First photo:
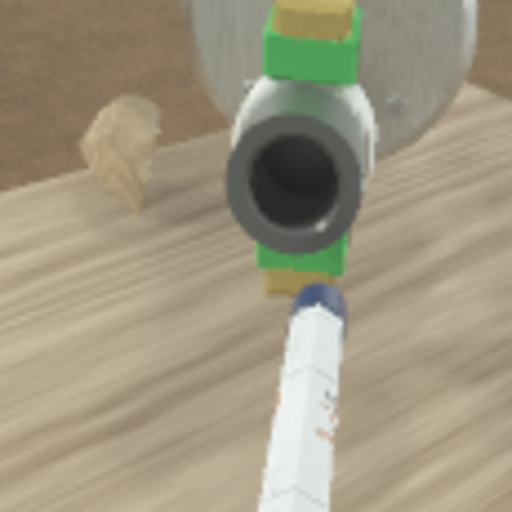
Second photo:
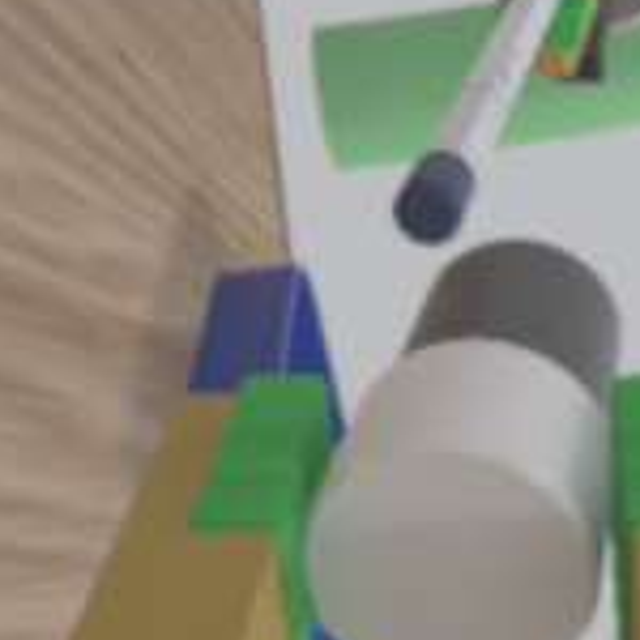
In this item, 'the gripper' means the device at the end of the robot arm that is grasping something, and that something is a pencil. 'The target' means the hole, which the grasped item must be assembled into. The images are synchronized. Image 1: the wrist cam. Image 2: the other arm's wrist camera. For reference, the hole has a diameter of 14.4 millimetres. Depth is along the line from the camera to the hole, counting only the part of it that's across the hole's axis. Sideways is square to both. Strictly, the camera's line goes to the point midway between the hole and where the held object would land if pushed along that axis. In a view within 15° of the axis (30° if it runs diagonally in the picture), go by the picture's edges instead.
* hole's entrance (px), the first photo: [294, 185]
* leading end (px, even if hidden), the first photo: [319, 308]
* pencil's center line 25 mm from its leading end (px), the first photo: [313, 357]
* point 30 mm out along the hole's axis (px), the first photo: [282, 228]
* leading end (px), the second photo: [426, 216]
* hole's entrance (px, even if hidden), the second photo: [520, 334]
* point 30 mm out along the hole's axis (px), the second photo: [550, 236]
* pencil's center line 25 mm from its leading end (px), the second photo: [459, 150]
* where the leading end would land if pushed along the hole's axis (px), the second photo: [393, 281]
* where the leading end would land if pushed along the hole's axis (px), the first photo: [324, 274]
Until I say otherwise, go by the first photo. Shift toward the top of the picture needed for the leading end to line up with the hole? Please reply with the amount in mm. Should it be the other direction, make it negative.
14.4
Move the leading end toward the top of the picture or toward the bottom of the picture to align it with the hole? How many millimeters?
14.4 mm up
